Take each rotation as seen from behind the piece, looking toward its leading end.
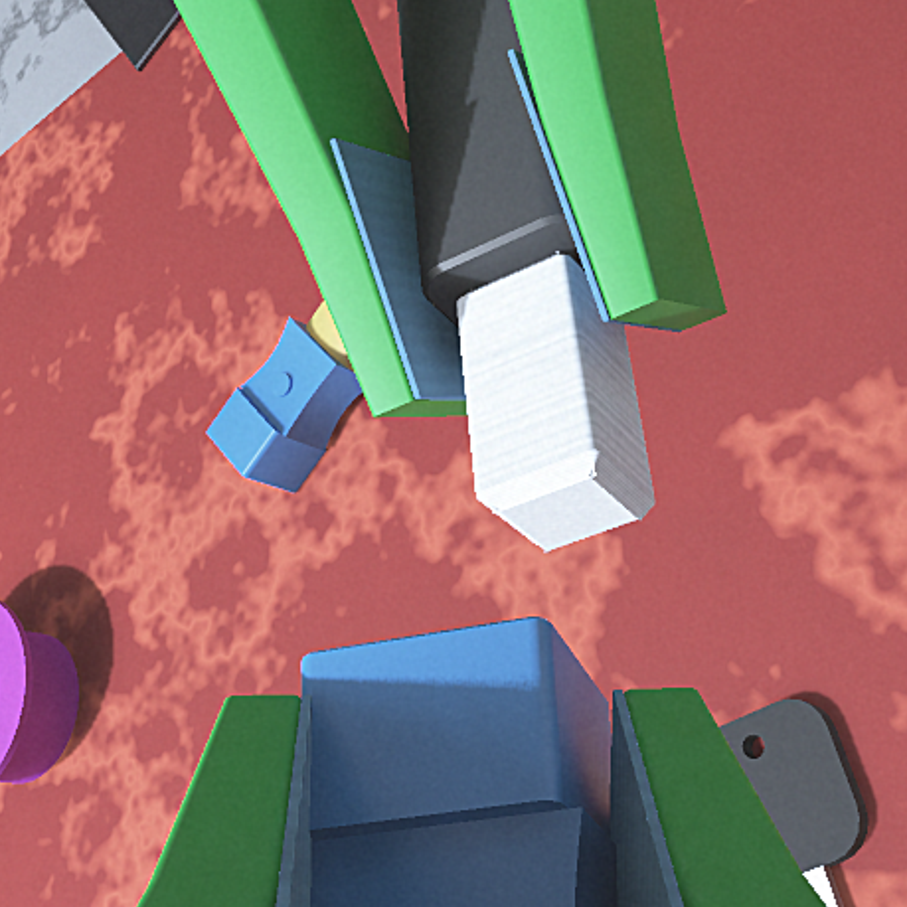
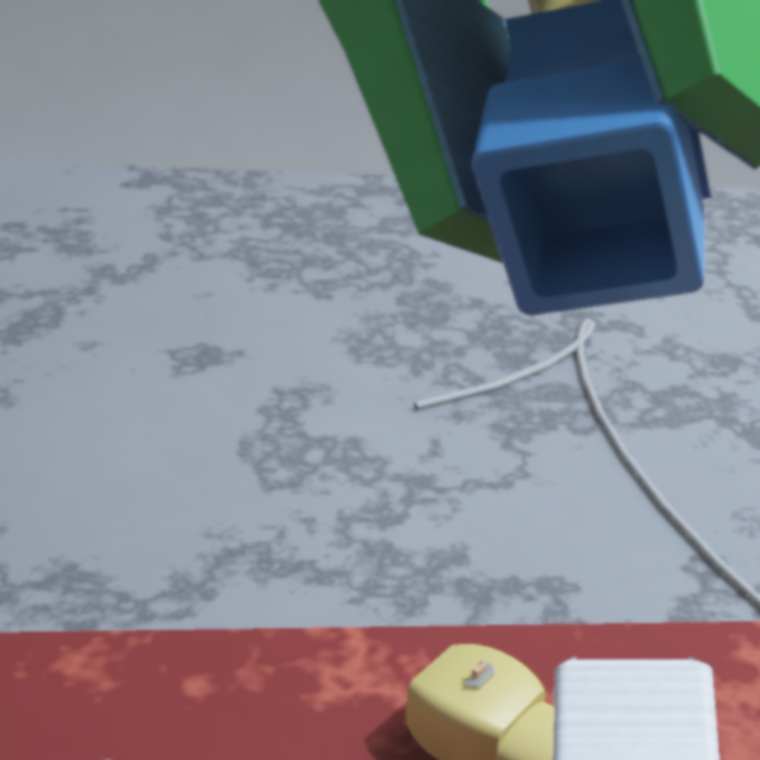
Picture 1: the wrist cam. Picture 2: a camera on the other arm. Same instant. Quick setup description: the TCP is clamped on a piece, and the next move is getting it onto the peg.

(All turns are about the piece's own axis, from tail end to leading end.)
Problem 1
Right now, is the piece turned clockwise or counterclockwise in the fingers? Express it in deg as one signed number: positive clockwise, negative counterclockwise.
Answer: -20
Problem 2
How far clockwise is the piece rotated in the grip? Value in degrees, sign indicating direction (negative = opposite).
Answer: -20
